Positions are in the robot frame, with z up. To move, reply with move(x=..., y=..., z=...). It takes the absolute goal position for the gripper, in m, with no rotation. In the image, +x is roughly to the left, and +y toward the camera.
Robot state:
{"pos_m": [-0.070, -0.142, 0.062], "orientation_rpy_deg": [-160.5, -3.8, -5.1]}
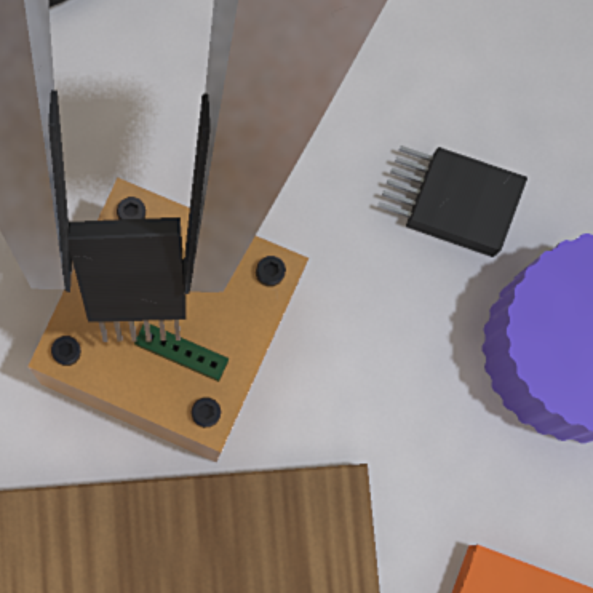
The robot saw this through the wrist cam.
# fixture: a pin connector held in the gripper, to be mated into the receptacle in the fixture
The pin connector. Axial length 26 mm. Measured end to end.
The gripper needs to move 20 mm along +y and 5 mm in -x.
move(x=-0.075, y=-0.122, z=0.062)

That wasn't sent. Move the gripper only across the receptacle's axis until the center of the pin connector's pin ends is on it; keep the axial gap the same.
move(x=-0.077, y=-0.142, z=0.062)
